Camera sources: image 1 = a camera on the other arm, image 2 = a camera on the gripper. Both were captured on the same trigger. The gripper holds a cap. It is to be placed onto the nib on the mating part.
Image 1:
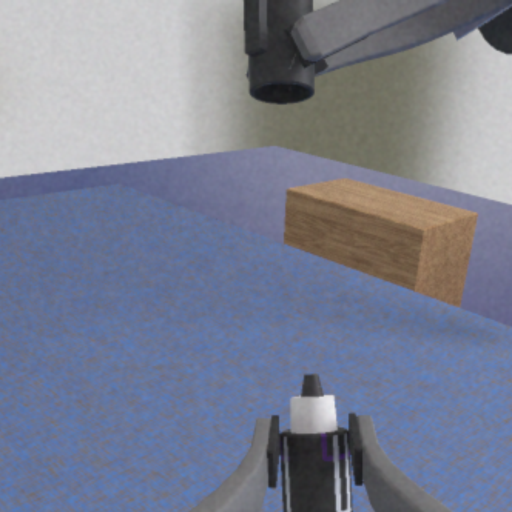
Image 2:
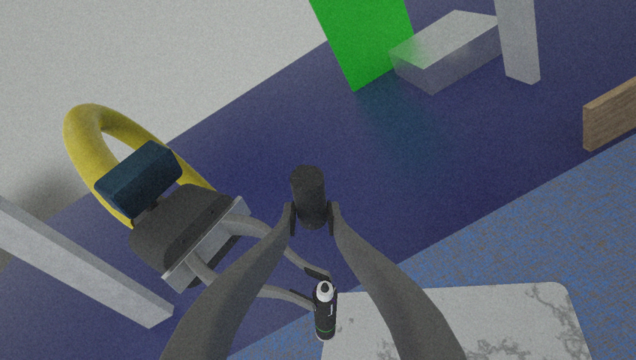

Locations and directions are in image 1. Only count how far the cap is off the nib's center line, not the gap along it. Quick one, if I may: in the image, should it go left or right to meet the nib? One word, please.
right
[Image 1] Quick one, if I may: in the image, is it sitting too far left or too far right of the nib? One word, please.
left
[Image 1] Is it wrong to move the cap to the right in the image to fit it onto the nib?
No
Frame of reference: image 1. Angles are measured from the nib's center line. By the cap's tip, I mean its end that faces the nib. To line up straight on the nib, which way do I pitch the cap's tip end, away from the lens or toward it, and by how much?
Toward the lens, 3°
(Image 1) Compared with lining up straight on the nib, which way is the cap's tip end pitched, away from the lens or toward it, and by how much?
Away from the lens, 3°
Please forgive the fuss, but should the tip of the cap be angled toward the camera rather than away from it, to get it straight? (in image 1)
Yes
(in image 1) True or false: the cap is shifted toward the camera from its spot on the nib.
True
